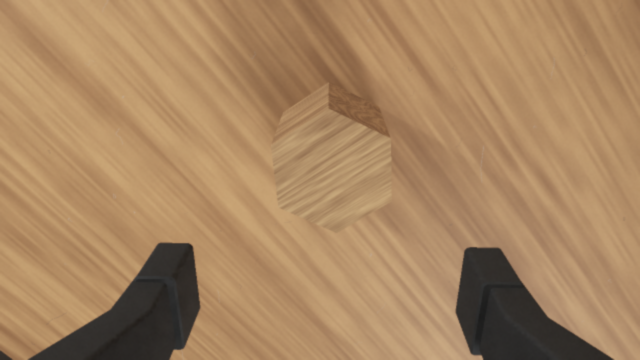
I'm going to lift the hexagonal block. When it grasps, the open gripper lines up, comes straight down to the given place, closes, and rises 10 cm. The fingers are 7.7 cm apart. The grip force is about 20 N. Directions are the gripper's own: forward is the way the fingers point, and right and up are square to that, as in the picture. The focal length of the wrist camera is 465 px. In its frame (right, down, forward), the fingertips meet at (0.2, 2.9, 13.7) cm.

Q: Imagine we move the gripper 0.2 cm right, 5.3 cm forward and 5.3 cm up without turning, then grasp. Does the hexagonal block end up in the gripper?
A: No
